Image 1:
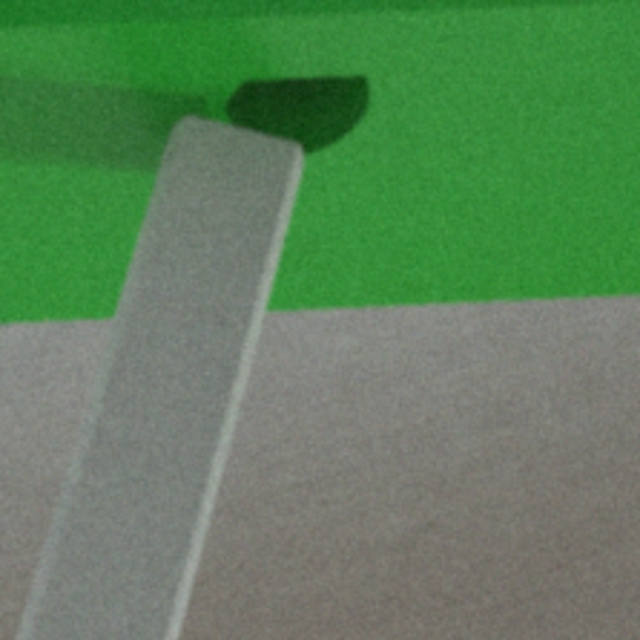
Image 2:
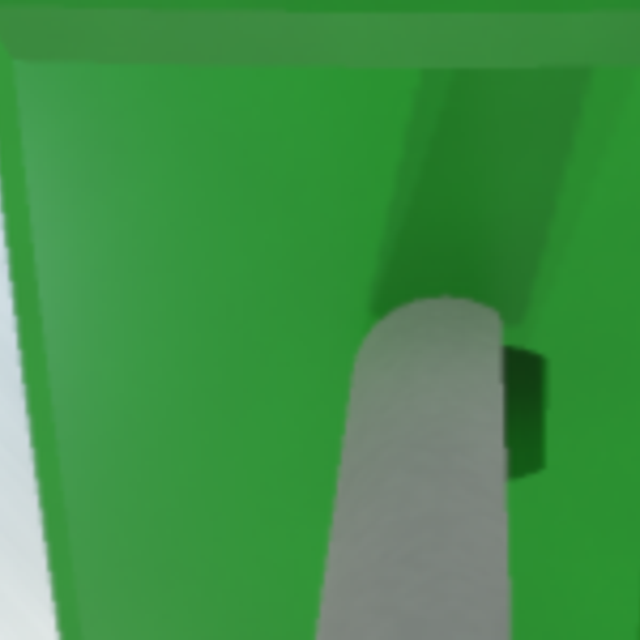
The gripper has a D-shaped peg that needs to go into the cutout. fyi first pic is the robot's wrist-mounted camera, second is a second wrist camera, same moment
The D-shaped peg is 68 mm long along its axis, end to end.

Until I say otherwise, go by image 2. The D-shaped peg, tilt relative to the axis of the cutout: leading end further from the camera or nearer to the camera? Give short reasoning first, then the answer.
If it were straight, the D-shaped peg would be seen about 42° from end-on
It's seen about 21° from end-on
Its rear end leans 42 - 21 = 21° nearer to the camera, so its leading end points further from the camera
So: further
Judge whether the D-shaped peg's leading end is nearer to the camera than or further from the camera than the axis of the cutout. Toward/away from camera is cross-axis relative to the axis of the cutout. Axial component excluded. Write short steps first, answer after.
Image 2: leading end at x=444, y=382, cutout at x=488, y=415
Image 1: leading end at x=234, y=155, cutout at x=295, y=109
Let g be the gap along the axis, d the offset away from image 2's camera, and s the offset to the right in image 2
s ≈ -2.0 mm
In image 2 it looks -1.6 mm out along the axis: 0.68 g + 0.74 d + 0.01 s = -1.6
In image 1 it looks -4.0 mm across the axis (right is positive): 0.95 d + 0.32 s = -4.0
Solving: g = 1.5 mm, d = -3.5 mm
So: nearer
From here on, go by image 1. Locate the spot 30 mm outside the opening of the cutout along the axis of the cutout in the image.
x=383, y=545
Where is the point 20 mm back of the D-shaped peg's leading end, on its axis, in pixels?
x=158, y=424
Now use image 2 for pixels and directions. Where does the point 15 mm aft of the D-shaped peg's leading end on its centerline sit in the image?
x=440, y=516
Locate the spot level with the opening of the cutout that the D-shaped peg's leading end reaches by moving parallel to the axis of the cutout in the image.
x=444, y=359
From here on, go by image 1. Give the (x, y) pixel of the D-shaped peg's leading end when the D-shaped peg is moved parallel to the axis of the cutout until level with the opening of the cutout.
x=231, y=135
